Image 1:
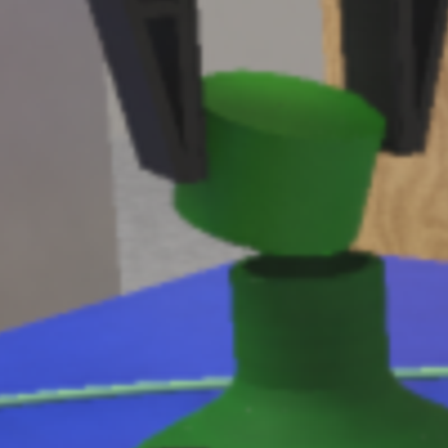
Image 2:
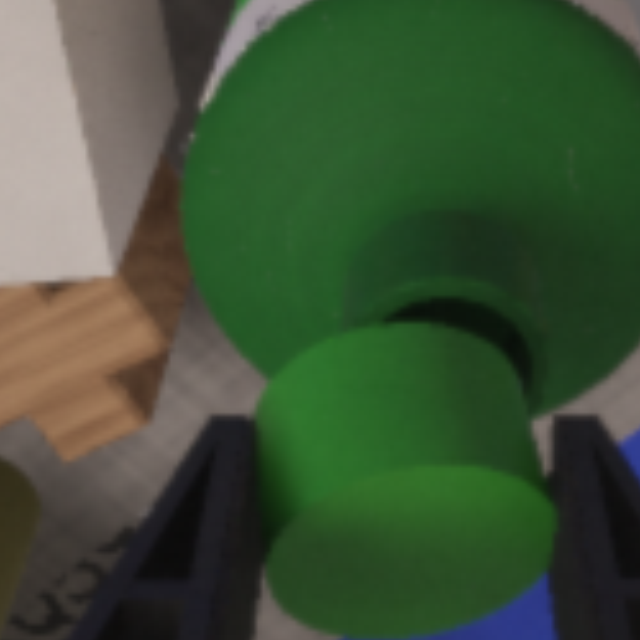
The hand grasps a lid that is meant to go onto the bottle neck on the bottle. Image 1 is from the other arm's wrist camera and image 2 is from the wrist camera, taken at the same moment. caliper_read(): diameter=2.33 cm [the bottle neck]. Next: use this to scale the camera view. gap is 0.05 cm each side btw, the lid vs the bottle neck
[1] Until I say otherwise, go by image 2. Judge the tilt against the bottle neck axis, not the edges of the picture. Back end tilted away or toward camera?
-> away
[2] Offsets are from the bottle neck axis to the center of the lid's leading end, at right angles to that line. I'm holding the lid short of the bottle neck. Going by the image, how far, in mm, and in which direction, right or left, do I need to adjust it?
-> 6.2 mm, right
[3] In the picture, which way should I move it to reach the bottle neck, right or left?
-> right
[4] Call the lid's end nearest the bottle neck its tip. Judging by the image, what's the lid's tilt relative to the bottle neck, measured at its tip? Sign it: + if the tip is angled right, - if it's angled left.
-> -9°
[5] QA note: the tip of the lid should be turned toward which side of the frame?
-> Right
